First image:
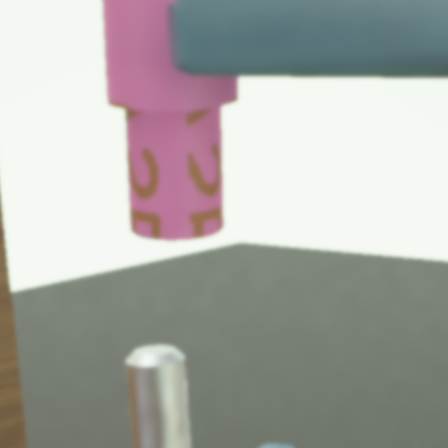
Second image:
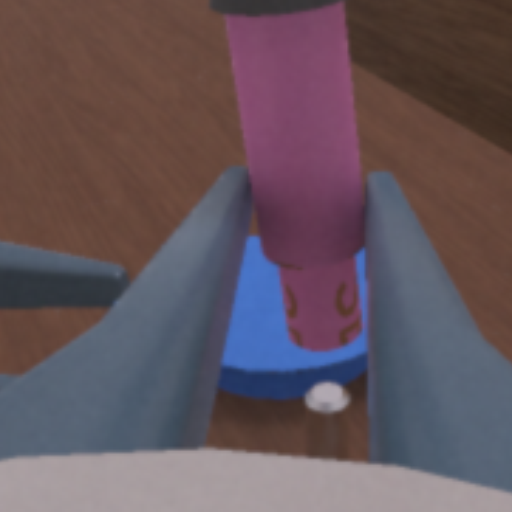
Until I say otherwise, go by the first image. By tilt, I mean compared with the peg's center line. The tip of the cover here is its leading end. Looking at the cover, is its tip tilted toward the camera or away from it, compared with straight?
away
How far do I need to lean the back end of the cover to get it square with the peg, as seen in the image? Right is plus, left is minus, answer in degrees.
-2.0°
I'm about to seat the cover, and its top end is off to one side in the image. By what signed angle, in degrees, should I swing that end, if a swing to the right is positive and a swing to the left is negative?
-2.0°
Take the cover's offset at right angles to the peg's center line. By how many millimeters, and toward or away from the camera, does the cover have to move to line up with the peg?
1 mm toward the camera.
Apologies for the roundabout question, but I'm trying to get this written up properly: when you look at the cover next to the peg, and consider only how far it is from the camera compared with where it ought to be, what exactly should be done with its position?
Move it closer to the camera
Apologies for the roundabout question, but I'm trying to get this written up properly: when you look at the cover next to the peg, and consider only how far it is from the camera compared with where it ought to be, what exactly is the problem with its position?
It's too far from the camera
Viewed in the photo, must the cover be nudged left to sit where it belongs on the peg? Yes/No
Yes
